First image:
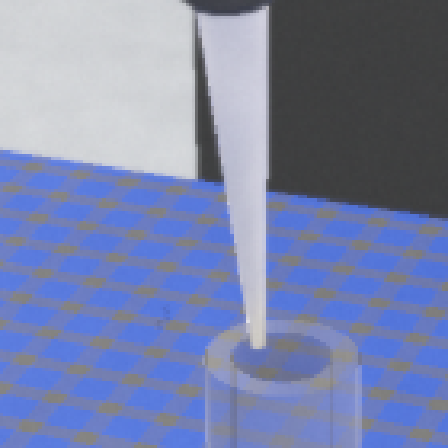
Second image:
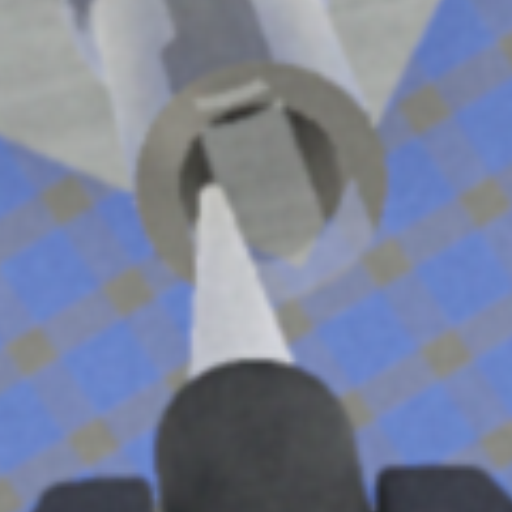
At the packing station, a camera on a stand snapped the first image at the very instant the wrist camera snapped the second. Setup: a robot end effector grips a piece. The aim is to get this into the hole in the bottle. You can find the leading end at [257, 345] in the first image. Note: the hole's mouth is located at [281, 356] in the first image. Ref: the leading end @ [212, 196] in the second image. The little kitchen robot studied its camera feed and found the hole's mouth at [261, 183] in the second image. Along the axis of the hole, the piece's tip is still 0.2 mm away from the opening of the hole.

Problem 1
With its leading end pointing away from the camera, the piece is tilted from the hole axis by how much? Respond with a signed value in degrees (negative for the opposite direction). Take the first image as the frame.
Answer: 0
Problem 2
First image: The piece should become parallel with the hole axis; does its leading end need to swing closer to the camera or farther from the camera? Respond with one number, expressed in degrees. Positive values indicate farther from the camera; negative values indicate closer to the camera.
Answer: 0
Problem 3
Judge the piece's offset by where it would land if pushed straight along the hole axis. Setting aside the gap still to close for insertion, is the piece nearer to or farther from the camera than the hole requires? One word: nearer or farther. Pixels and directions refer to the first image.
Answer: farther
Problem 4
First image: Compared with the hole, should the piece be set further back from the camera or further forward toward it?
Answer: Further forward
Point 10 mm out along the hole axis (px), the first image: [280, 251]
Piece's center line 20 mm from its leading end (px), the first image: [241, 133]
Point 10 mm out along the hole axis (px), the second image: [280, 242]
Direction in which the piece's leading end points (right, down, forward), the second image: [0.04, -0.29, 0.96]
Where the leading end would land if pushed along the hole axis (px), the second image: [211, 195]
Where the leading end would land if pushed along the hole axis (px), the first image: [257, 346]
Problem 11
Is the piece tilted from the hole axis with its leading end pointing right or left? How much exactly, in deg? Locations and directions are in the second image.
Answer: 2° right
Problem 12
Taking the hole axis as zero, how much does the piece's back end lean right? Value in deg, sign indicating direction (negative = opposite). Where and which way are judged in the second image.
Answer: -2
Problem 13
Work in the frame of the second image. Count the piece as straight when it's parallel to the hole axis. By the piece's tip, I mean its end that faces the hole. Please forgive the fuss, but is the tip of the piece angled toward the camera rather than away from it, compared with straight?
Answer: Yes
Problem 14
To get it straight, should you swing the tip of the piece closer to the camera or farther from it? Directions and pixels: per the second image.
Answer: farther
